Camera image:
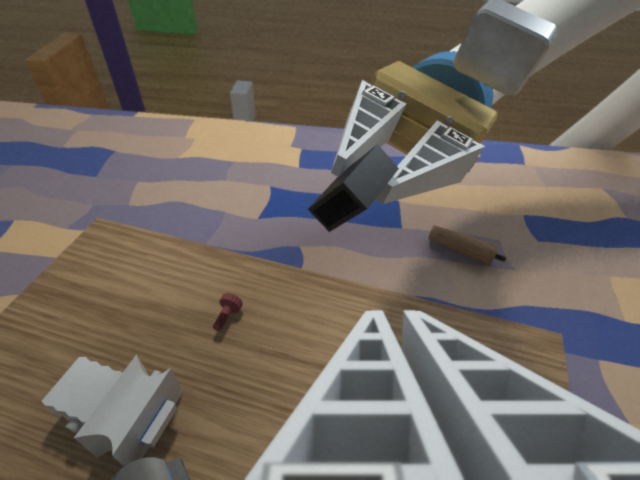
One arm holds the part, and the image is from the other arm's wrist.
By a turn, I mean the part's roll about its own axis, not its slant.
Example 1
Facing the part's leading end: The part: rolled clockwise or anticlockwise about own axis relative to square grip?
Clockwise
